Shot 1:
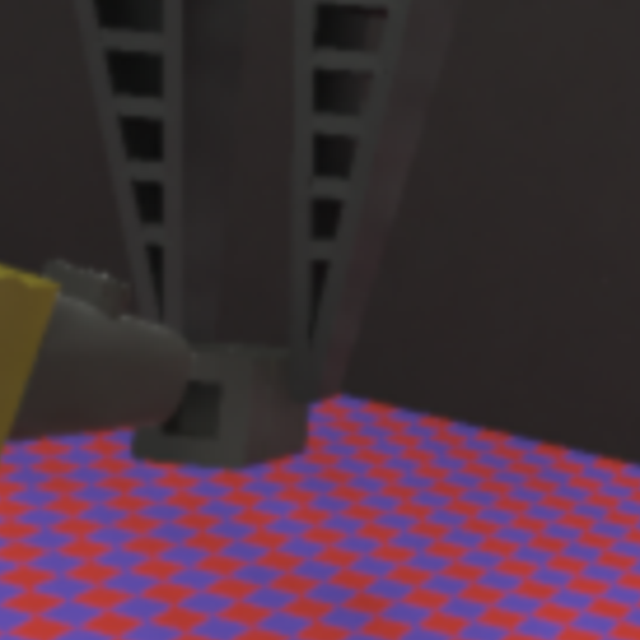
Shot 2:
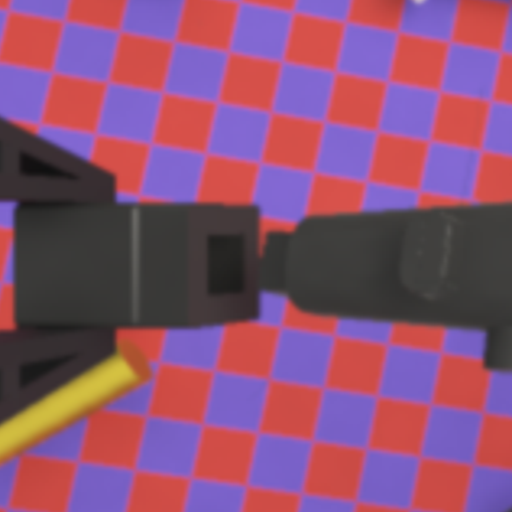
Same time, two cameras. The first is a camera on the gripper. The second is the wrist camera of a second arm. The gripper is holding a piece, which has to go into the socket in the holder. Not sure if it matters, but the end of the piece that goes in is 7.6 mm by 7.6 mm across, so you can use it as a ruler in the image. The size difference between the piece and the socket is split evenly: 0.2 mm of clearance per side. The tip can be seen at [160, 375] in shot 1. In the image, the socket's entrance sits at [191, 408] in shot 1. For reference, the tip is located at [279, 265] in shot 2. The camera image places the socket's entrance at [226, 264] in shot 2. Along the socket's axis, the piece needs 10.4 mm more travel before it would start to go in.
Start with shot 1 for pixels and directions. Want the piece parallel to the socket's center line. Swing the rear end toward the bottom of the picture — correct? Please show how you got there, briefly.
Tip at [160, 375]
30 mm back along its center line: [42, 364]
If it were straight, that would be at [41, 388]
The difference has a component of 24.1 px toward the top of the picture
At about 8.57 px/mm, that's 24.1 / 8.57 = 2.8 mm
Its rear end leans asin(2.8 / 30) = 5° that way, so its tip points toward the bottom of the picture
Answer: Yes
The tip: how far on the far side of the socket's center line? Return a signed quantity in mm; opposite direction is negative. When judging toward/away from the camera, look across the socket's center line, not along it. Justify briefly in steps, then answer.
Shot 1: tip at [160, 375], socket at [191, 408]
Shot 2: tip at [279, 265], socket at [226, 264]
Let g be the gap along the axis, d the offset away from shot 1's camera, and s the offset downward in shot 1
s ≈ -5.2 mm
In shot 1 it looks 3.1 mm out along the axis: 0.41 g + 0.91 d + 0.02 s = 3.1
In shot 2 it looks 6.0 mm out along the axis: 0.85 g + 0.14 d + 0.52 s = 6.0
Solving: g = 10.4 mm, d = -1.2 mm
Answer: -1.2
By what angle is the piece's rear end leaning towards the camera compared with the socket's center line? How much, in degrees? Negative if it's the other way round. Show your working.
Tip at [160, 375]
30 mm back along its center line: [42, 364]
If it were straight, that would be at [41, 388]
The difference has a component of 3.9 px nearer to the camera
At about 8.5 px/mm, that's 3.9 / 8.5 = 0.5 mm
Its rear end leans asin(0.5 / 30) = 1° that way, so its tip points further from the camera
Answer: 1
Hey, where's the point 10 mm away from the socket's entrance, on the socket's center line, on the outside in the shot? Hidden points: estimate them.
[158, 414]
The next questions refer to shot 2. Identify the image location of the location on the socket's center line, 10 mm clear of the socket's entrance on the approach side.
[298, 264]
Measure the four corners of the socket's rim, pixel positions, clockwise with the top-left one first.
[208, 234], [244, 233], [244, 292], [208, 295]
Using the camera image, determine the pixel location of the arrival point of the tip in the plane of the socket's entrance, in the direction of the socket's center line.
[201, 265]
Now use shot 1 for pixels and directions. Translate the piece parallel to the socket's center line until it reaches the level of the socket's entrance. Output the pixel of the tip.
[194, 371]
